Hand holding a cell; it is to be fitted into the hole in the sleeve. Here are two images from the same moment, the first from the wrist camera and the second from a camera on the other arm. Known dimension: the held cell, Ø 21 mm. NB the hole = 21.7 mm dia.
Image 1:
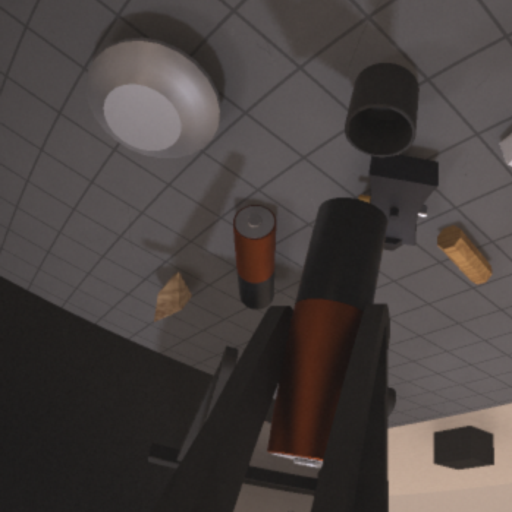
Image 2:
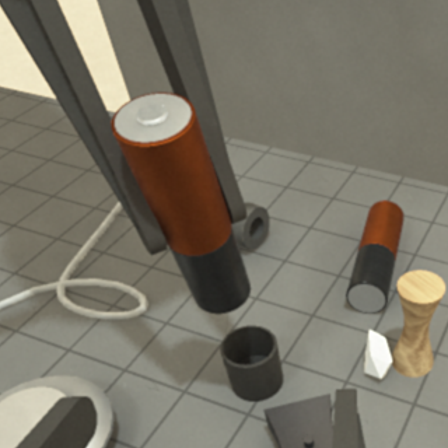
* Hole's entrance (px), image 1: [379, 132]
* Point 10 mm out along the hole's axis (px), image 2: [244, 329]
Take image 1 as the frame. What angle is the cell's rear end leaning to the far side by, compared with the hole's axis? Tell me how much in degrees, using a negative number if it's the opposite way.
+8
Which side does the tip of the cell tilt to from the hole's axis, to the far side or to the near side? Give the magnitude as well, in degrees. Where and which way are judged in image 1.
8 degrees to the near side
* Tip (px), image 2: [222, 291]
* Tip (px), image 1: [353, 216]
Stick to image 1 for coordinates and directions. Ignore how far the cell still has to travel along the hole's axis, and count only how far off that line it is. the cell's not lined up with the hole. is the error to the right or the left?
to the left
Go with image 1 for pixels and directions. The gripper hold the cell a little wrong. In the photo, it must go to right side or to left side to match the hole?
Right side
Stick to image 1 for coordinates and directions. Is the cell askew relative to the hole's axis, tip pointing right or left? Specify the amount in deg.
4 degrees right
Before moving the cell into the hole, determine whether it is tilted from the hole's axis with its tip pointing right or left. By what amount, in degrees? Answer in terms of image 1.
4 degrees right
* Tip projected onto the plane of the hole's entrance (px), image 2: [239, 353]
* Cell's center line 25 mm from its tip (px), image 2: [203, 243]
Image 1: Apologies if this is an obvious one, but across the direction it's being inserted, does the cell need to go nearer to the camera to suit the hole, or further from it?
nearer
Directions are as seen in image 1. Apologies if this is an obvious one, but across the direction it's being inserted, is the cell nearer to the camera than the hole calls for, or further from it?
further
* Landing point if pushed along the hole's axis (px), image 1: [365, 137]
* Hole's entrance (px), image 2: [248, 345]
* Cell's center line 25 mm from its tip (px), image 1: [336, 294]
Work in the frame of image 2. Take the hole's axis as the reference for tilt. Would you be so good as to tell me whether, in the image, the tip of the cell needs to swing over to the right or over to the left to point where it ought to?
It needs to swing 4° over to the left.
